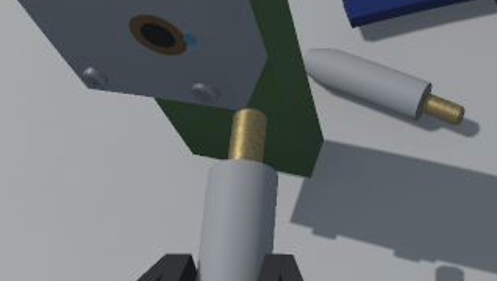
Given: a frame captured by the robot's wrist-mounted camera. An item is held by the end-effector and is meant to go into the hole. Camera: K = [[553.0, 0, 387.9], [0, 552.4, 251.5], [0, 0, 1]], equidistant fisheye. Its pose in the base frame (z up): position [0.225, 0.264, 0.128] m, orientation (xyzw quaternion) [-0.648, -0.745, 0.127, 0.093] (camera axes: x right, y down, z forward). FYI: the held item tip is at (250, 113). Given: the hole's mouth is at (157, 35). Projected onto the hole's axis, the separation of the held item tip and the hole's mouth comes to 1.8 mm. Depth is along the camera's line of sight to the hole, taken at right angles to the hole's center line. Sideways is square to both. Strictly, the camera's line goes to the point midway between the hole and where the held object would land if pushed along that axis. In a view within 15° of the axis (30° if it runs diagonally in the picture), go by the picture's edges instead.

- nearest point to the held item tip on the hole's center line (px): (152, 45)
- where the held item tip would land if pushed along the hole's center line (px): (254, 104)
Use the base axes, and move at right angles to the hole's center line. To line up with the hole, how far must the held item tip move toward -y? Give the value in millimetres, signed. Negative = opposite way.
11.9
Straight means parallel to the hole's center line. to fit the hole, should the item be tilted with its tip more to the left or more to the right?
right
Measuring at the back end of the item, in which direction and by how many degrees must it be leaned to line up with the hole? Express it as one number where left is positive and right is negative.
+12°
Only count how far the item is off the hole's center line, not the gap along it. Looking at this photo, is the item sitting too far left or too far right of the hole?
It's sitting too far right.
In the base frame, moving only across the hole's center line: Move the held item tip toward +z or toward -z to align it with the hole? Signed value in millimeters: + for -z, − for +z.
-16.3
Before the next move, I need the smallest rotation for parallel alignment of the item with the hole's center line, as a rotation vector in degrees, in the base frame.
[0, -1, -14]
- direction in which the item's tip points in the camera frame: [0.00, -0.96, 0.29]
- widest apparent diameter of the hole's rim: 38 px
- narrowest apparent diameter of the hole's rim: 20 px
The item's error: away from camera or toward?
Away from the camera.
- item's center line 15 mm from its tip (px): (241, 198)
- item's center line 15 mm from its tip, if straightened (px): (218, 195)
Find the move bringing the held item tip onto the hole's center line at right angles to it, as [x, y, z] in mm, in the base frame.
[-1.2, -11.9, 16.3]
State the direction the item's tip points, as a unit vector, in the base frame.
[-0.99, -0.14, 0.02]
